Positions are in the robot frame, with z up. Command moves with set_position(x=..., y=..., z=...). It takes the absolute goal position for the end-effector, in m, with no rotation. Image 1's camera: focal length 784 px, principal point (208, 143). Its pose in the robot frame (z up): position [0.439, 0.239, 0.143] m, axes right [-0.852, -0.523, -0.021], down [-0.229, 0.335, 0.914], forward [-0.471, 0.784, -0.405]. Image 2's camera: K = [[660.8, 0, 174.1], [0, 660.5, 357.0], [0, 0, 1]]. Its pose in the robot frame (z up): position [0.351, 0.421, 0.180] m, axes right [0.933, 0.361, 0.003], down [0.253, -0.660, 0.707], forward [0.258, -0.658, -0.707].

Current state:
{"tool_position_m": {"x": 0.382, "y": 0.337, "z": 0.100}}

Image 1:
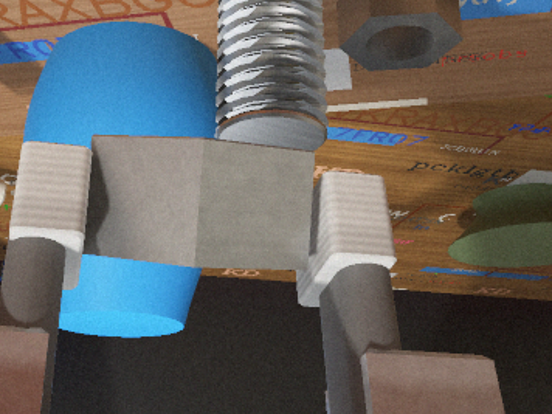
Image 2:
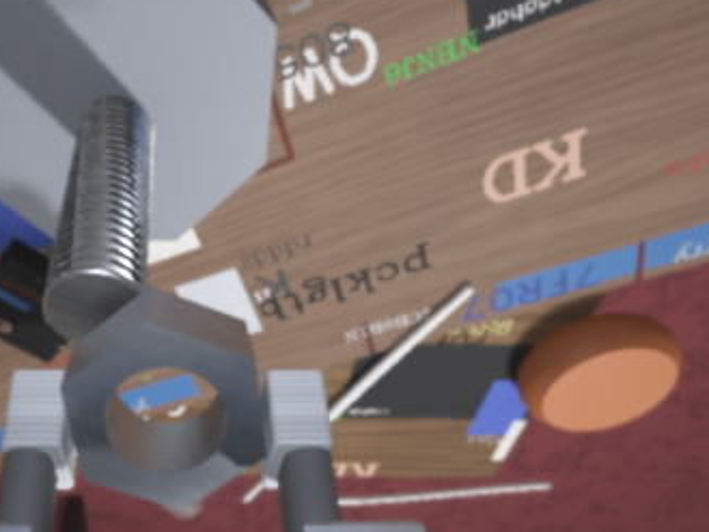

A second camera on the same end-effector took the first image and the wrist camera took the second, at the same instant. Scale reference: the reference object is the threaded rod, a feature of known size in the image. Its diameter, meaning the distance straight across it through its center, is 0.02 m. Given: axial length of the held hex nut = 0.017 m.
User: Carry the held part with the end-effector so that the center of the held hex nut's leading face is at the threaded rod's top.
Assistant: set_position(x=0.366, y=0.342, z=0.093)

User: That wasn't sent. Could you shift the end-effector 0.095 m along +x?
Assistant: set_position(x=0.477, y=0.337, z=0.100)
